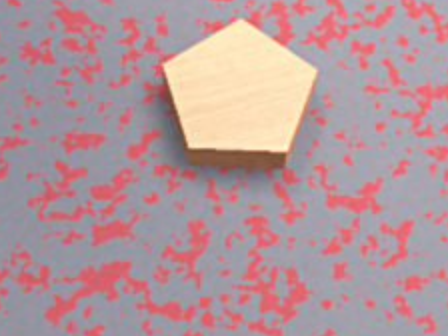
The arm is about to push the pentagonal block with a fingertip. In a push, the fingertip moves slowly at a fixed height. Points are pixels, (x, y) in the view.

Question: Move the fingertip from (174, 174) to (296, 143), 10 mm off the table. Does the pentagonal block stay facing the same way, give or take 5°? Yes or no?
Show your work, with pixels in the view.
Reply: In the view, it goes mostly right.
The center of mass is at (238, 99).
The push's line passes below the center of mass.
Pushing right, below the center of mass, turns it counterclockwise.
Answer: No
